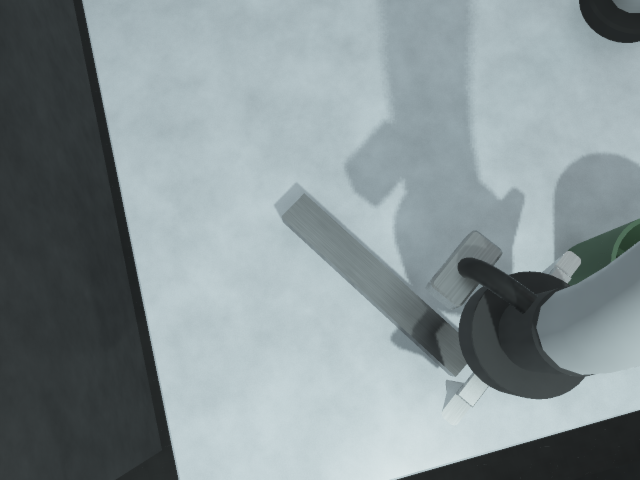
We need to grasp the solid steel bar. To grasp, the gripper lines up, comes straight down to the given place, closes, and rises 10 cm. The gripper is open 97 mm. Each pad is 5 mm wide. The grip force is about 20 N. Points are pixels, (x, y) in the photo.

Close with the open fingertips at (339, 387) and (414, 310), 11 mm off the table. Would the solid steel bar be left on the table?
Yes
